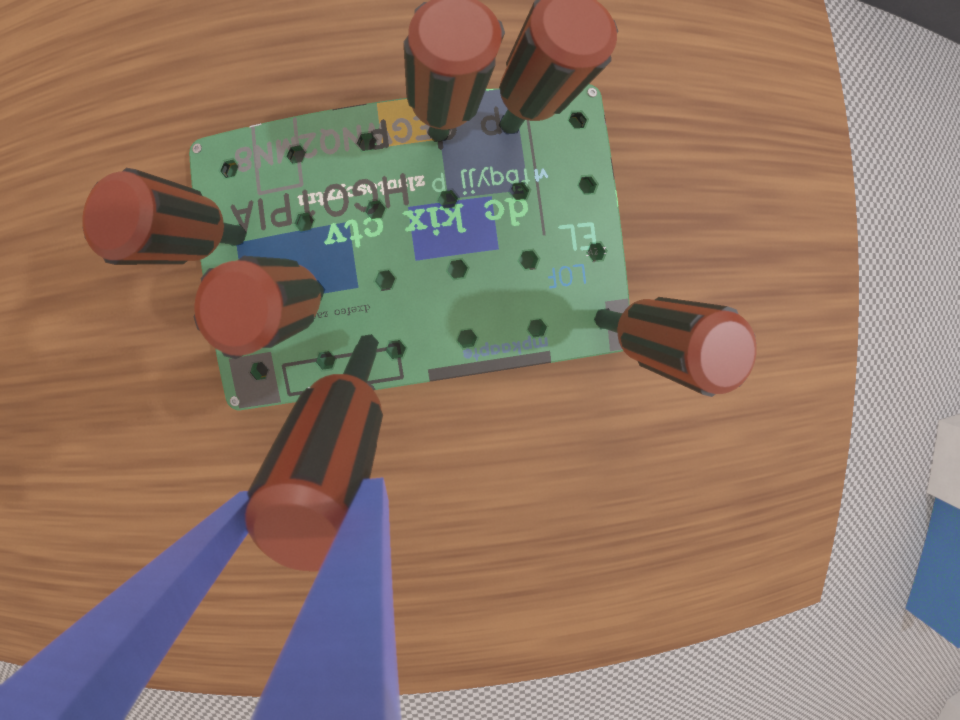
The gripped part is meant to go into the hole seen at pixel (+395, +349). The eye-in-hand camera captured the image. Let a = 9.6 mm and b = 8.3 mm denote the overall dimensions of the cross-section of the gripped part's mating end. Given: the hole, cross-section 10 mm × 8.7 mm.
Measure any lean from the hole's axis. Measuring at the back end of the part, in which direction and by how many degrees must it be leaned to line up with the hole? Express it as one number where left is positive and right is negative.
-3°
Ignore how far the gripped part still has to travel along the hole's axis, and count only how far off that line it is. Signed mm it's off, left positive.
10.7 mm
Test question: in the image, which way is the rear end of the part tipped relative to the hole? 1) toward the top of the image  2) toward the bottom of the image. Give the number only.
2
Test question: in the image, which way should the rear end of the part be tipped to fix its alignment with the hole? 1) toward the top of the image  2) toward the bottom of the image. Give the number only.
1
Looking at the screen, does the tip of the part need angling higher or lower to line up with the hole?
Lower
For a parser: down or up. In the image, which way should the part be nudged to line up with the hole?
down
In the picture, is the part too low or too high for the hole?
It's too high in the picture.
